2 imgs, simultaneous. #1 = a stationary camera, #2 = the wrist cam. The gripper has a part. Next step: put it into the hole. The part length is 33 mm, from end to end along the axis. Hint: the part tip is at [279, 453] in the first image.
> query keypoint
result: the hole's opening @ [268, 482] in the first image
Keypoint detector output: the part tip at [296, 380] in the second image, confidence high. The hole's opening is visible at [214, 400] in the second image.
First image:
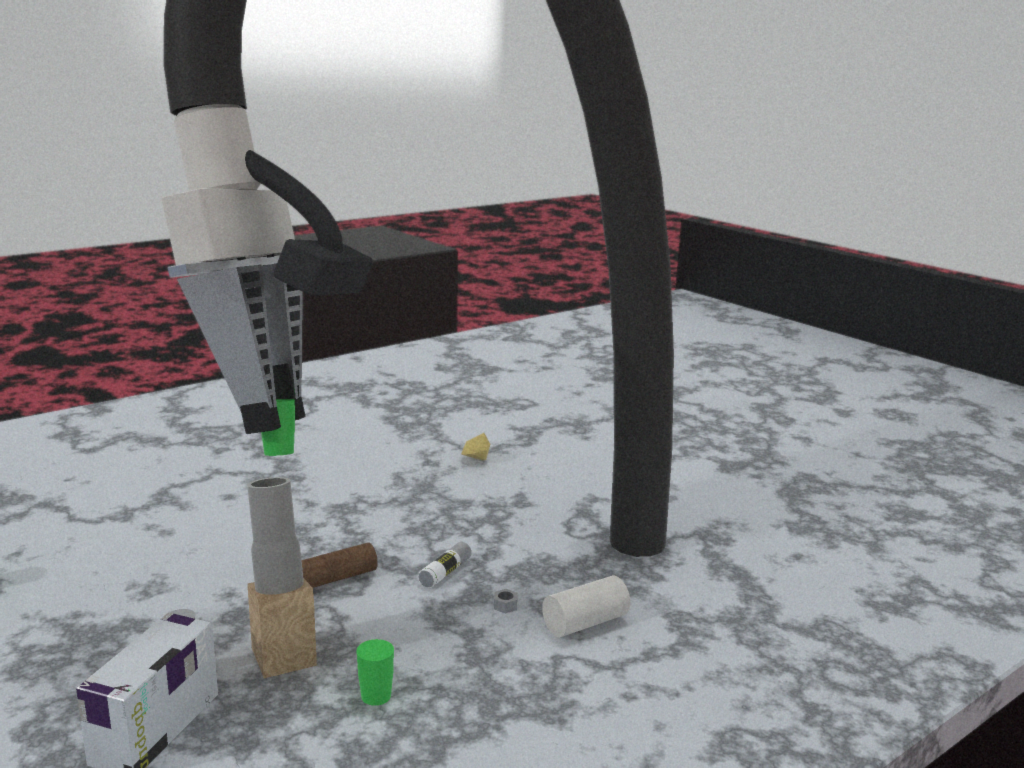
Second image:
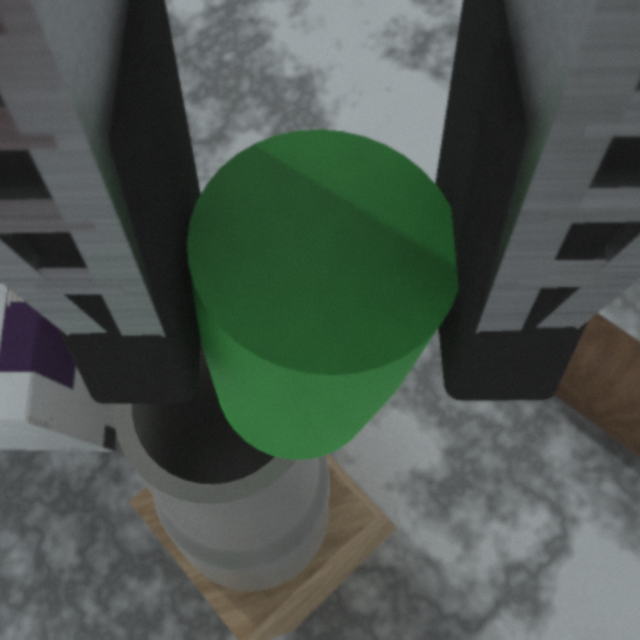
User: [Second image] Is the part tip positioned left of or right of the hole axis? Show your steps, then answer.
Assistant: Tip at [296, 380], hole at [214, 400]
Gap along the axis ≈ 15.3 mm
Pushed straight in, it lands at [300, 420]
Its miss has a component of 79.4 px right
Scale that way ≈ 7.98 px/mm
Offset = 79.4 / 7.98 = 9.9 mm
Answer: right

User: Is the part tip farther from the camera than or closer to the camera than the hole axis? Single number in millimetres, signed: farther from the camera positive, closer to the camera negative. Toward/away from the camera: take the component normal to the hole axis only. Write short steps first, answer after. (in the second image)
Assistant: The second image: tip at [296, 380], hole at [214, 400]
The first image: tip at [279, 453], hole at [268, 482]
Let g be the gap along the axis, d the offset away from the second image's camera, and s the offset to the right in the second image
s ≈ 10.0 mm
In the second image it looks -1.0 mm out along the axis: 0.32 g + 0.94 d - 0.12 s = -1.0
In the first image it looks 16.7 mm out along the axis: 0.97 g + 0.07 d + 0.22 s = 16.7
Solving: g = 15.3 mm, d = -5.0 mm
Answer: -5.0

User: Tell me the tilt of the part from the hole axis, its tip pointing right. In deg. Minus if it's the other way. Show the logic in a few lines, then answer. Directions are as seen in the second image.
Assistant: Tip at [296, 380]
30 mm back along its center line: [322, 258]
If it were straight, that would be at [286, 259]
The difference has a component of 35.3 px right
At about 12.18 px/mm, that's 35.3 / 12.18 = 2.9 mm
Its tail end leans asin(2.9 / 30) = 6° that way, so its tip points left
Answer: -6
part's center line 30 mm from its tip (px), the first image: [276, 405]
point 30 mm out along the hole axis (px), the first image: [263, 434]
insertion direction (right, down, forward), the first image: [0.06, 0.99, 0.16]
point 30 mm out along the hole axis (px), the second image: [182, 305]
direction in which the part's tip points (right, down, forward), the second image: [-0.04, 0.46, 0.89]
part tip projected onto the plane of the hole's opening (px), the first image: [281, 478]
